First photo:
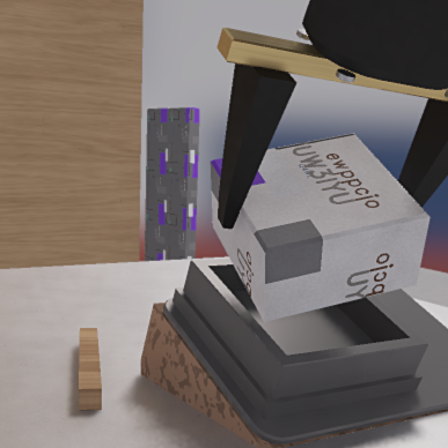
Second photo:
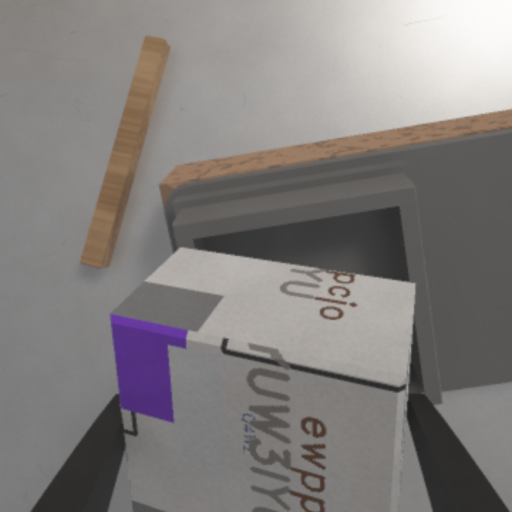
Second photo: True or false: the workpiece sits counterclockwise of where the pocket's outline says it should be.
False.

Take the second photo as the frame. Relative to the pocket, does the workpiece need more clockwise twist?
No.

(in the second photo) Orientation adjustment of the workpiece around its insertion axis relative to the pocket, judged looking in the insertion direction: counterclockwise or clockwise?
counterclockwise

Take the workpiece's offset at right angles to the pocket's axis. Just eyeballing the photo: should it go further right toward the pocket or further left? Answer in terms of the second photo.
It should go further right.

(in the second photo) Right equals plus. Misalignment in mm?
-6 mm

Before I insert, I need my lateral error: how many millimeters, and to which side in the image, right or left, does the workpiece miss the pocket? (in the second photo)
6 mm, left

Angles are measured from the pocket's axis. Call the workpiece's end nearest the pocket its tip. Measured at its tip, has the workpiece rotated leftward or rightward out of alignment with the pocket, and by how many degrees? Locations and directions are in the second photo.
Rightward, 18°

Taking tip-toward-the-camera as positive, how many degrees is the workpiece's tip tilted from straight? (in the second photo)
4 degrees

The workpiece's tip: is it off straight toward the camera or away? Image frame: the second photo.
Toward, by 4°.

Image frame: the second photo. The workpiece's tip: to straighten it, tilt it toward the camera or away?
Away, by 4°.
